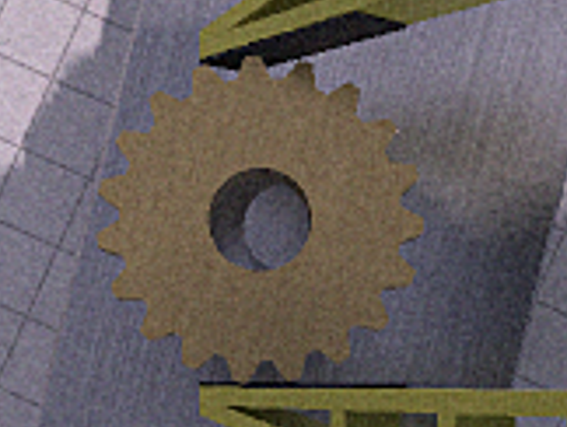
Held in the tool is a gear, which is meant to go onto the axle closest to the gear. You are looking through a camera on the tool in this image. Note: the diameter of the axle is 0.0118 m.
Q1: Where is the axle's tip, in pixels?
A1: x=287, y=226
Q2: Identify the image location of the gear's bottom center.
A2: x=260, y=226
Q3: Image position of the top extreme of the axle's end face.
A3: x=287, y=182
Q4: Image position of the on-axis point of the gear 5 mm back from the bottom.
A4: x=260, y=222
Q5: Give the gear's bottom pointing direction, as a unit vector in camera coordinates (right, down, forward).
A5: [0.01, 0.00, 1.00]
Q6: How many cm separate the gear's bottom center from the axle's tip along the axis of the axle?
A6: Hard to tell from nearly end-on: probably 0.00 to 1.50 cm. A look from the side would settle it.
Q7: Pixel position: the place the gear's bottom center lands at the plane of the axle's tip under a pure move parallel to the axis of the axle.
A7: x=260, y=228
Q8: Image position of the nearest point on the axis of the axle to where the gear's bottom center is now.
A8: x=288, y=224
